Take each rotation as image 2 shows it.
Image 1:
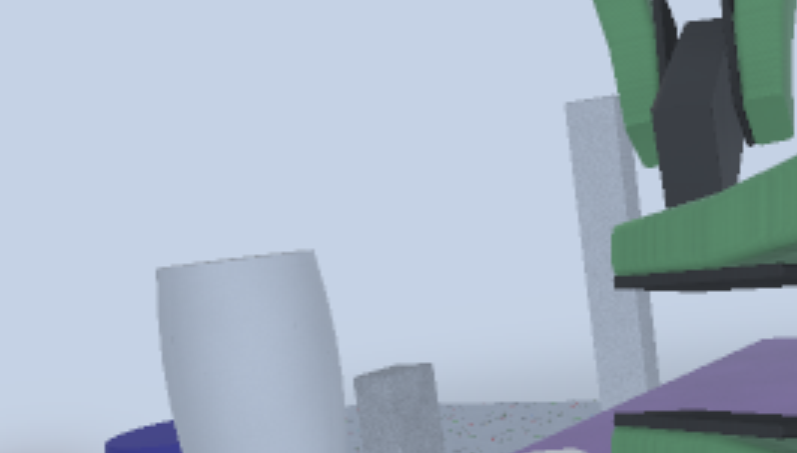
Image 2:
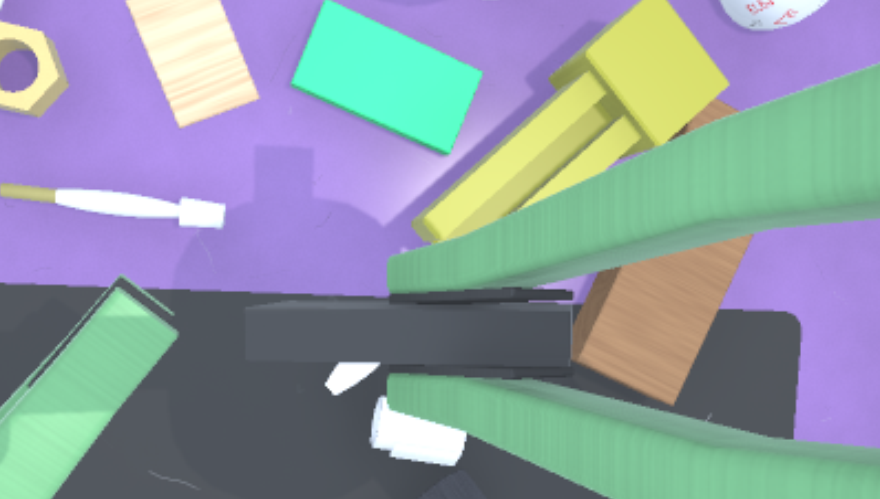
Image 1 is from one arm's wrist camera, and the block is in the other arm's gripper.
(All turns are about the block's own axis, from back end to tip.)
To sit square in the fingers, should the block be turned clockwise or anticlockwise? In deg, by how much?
5° clockwise
